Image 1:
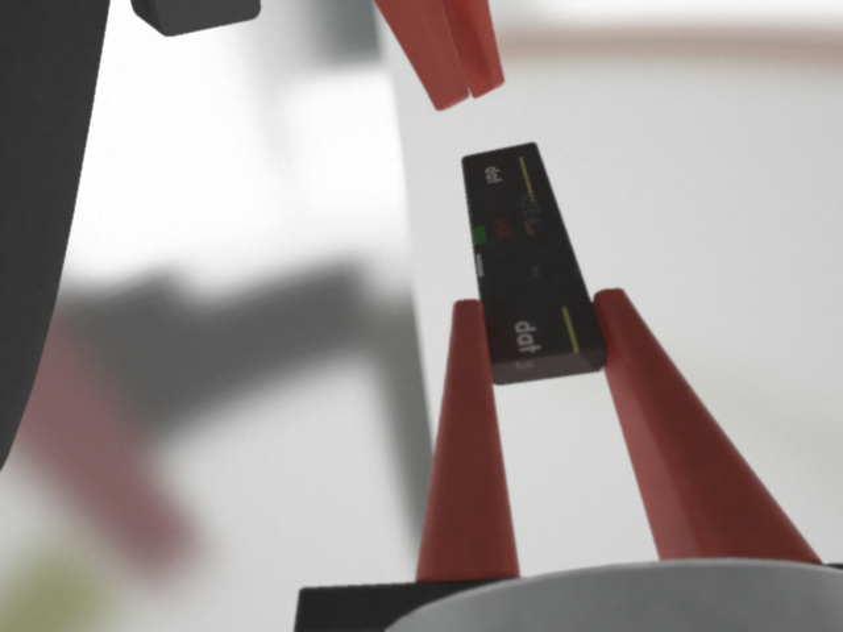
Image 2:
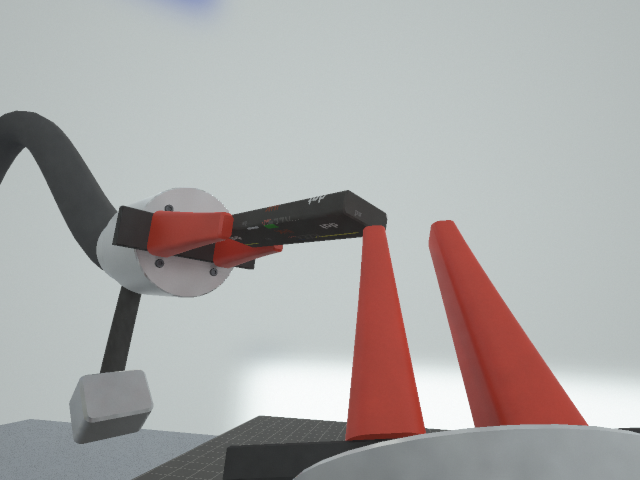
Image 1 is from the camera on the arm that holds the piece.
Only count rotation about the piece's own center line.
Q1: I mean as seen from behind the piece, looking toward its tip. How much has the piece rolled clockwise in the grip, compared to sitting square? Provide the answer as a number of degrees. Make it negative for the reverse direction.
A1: -7
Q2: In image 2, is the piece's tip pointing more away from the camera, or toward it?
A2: toward
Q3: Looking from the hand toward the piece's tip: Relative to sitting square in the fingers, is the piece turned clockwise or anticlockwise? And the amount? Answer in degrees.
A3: anticlockwise, 7°
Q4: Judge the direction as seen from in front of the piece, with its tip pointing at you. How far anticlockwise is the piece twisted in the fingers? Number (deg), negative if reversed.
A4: -7
